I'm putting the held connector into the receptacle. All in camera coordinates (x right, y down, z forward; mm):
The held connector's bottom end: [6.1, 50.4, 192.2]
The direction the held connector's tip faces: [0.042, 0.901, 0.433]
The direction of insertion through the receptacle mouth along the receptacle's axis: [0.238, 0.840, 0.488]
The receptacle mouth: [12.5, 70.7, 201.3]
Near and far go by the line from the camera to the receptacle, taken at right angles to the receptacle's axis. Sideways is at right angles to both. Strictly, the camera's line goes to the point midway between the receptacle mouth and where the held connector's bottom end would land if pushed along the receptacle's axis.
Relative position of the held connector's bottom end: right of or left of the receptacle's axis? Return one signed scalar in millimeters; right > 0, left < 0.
-0.6

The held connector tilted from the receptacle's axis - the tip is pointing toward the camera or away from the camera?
Toward

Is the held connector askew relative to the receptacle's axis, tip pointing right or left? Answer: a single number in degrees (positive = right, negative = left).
-12

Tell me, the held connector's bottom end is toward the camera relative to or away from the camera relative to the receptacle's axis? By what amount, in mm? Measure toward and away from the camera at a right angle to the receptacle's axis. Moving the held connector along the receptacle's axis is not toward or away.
2.5 mm away
